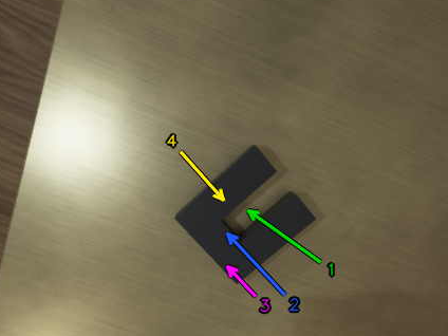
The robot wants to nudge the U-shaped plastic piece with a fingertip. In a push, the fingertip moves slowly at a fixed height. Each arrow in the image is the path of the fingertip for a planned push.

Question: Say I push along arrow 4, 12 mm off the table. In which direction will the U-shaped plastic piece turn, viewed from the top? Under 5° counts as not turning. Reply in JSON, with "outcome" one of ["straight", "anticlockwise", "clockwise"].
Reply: {"outcome": "straight"}
